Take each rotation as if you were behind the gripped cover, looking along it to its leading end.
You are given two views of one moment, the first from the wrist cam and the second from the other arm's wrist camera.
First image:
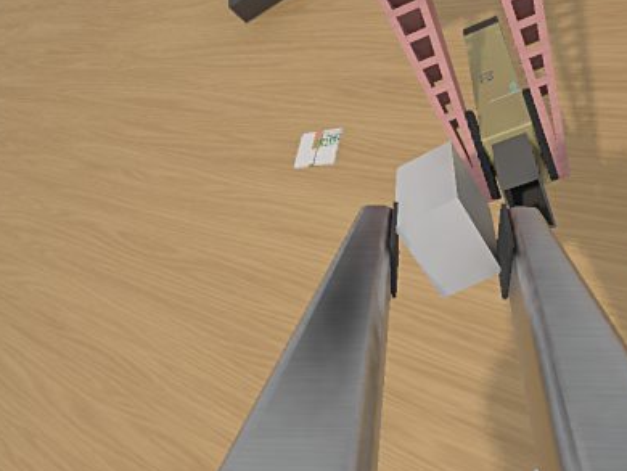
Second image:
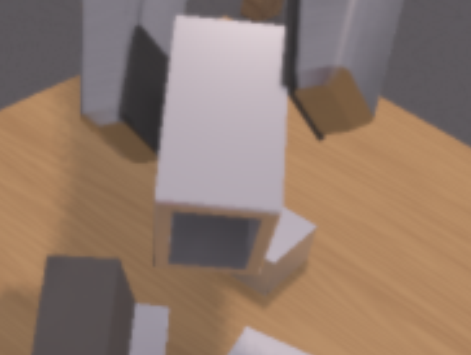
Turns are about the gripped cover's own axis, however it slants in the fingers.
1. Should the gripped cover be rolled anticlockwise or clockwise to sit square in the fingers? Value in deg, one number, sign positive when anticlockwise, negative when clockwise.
-30

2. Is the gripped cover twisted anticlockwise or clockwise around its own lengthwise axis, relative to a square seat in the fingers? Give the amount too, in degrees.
anticlockwise, 30 degrees
